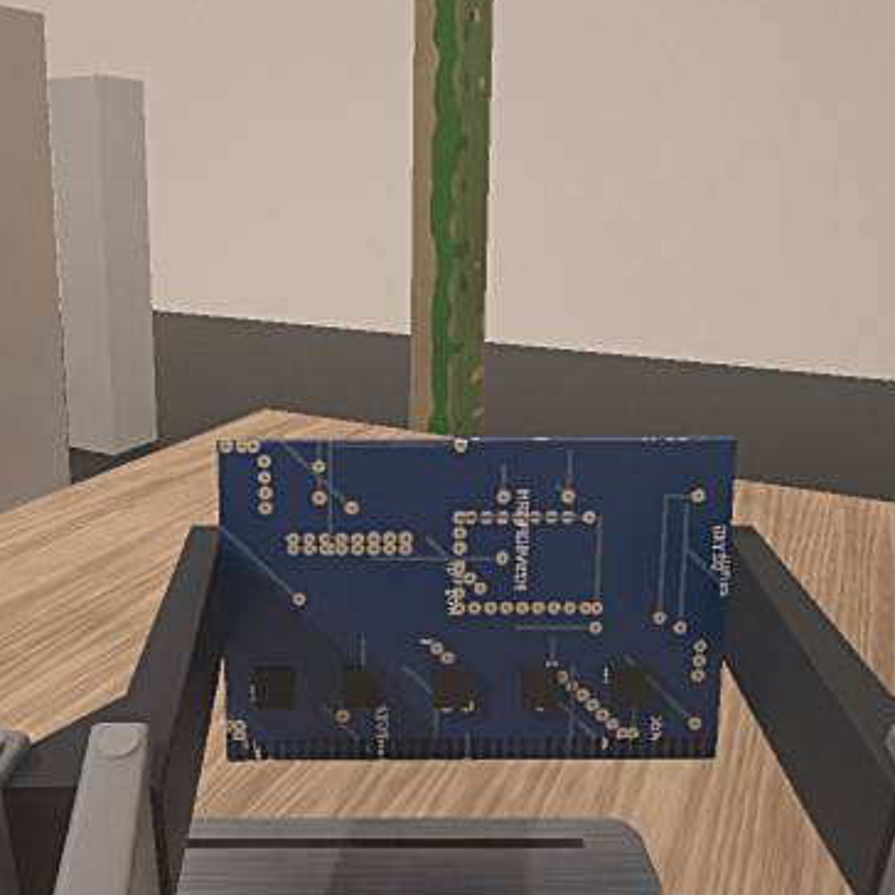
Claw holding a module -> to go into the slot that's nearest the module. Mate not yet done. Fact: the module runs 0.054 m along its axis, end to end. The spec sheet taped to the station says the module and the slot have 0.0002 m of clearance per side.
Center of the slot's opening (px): (327, 843)
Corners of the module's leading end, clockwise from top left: (239, 756), (701, 753), (705, 759), (237, 762)
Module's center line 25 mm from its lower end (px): (473, 614)
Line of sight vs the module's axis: 56.0°
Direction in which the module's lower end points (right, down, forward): [0.01, 0.99, 0.17]
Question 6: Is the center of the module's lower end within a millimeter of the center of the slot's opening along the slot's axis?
No
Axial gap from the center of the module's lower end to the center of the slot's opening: 8.5 mm
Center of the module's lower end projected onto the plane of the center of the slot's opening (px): (469, 804)
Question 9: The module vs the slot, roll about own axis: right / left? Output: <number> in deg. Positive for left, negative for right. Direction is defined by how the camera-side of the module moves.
0.0
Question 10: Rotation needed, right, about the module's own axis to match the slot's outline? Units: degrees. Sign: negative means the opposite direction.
0.0
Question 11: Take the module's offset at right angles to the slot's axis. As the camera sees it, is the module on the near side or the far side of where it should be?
the far side
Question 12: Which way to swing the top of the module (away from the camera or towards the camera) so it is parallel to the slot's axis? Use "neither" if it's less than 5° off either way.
neither
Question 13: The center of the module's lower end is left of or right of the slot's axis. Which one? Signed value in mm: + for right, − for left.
22.6
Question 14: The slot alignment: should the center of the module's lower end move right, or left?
Left
